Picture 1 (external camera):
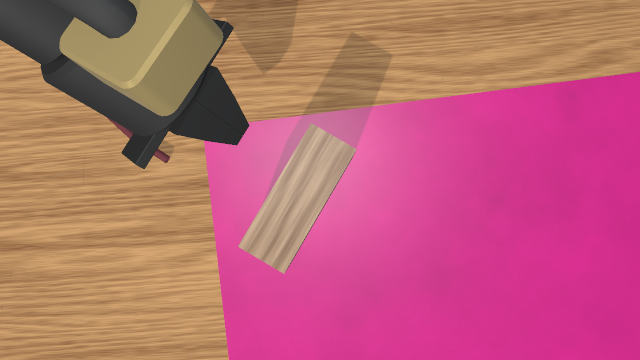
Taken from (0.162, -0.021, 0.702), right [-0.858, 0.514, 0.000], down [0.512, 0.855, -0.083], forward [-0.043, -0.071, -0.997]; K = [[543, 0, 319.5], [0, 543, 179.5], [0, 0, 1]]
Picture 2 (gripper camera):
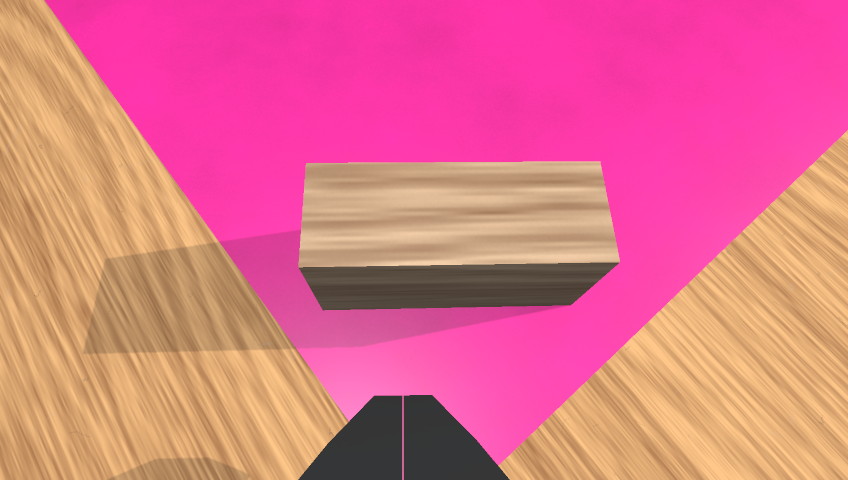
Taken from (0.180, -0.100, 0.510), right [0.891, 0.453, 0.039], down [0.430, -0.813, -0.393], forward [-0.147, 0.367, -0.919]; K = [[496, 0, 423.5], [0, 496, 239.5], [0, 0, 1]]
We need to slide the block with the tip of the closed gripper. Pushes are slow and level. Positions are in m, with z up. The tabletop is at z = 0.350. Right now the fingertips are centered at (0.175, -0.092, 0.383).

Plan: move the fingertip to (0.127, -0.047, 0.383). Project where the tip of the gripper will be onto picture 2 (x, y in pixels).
(327, 184)

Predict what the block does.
It slides, and turns clockwise by about 35° (seen from above).

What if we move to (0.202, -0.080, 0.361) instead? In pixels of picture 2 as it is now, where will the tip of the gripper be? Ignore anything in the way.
(503, 423)

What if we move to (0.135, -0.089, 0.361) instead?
(288, 341)

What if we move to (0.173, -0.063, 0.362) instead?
(438, 323)

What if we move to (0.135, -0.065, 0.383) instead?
(319, 248)
